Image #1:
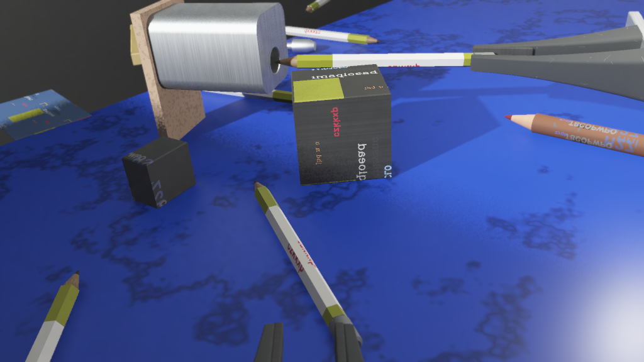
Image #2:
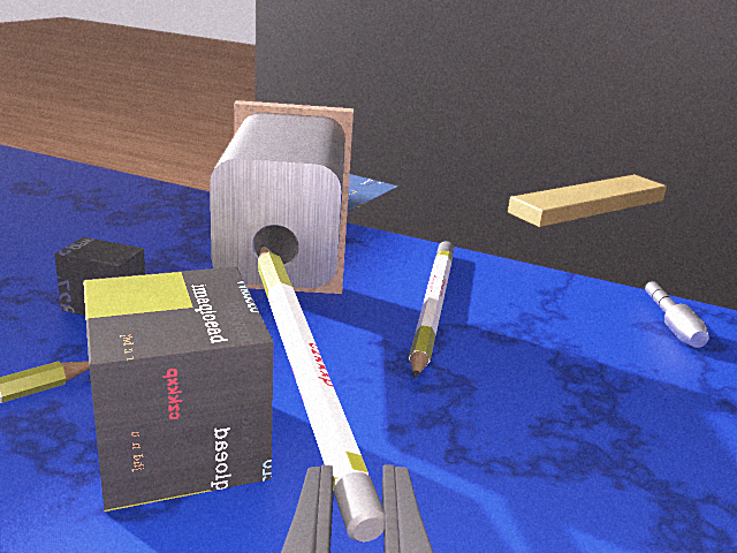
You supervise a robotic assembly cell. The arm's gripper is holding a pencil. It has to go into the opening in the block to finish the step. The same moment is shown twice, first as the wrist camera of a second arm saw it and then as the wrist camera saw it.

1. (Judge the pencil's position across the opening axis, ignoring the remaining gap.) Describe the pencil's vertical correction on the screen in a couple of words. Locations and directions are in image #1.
Move it up

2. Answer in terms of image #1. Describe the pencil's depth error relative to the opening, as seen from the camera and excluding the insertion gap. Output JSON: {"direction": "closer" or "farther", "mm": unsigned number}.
{"direction": "closer", "mm": 4.3}

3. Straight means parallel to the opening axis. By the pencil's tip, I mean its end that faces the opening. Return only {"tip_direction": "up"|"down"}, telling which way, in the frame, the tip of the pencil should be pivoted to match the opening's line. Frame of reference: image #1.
{"tip_direction": "up"}

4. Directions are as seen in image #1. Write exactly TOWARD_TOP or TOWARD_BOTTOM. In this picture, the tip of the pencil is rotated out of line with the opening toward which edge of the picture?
TOWARD_BOTTOM

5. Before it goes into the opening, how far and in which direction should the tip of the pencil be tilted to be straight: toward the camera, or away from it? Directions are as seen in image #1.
16° away from the camera

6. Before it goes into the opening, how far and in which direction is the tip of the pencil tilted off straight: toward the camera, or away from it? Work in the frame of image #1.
16° toward the camera

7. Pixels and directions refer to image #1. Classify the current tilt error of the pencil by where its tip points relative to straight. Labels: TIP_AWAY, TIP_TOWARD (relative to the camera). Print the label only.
TIP_TOWARD
